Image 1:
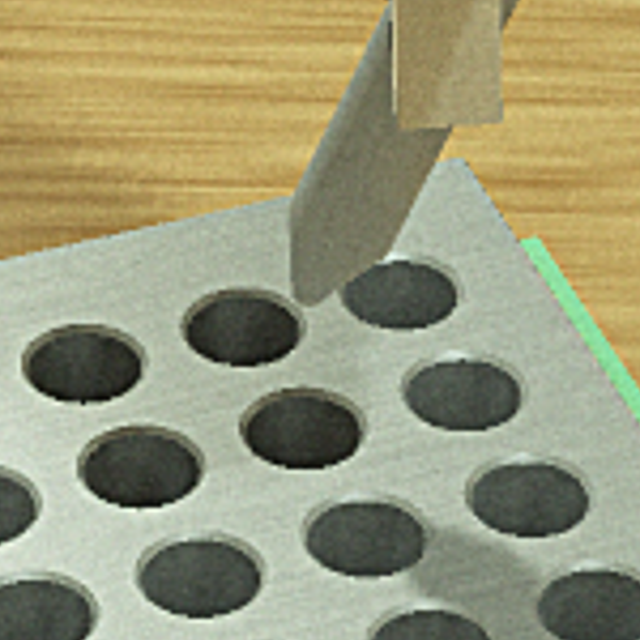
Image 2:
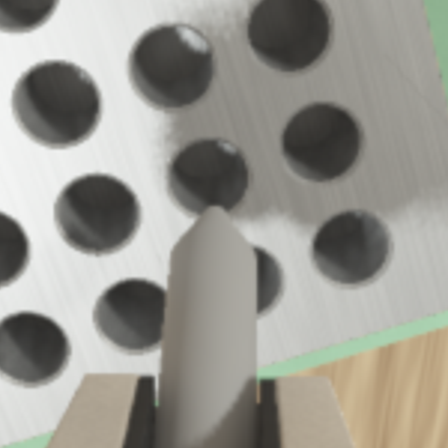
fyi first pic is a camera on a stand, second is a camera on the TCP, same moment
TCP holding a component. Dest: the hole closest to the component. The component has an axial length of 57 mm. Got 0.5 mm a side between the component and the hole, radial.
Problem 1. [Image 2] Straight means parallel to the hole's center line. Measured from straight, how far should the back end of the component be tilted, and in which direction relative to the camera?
19.0°, toward the camera
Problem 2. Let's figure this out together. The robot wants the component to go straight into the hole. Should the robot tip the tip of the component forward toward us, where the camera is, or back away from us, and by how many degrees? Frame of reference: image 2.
Back away from us, 19.0 degrees.
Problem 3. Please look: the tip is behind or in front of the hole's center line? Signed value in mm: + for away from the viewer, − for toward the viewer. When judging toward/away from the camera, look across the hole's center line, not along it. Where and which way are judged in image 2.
-0.2
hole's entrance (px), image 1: [303, 428]
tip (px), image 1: [304, 297]
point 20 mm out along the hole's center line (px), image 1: [305, 297]
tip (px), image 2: [214, 213]
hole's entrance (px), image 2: [209, 179]
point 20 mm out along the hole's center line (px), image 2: [214, 214]
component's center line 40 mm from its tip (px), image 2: [206, 403]
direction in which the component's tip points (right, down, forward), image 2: [0.01, -0.63, 0.78]
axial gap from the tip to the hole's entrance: 20.0 mm
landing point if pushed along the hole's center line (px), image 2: [209, 179]
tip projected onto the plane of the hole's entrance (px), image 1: [302, 428]
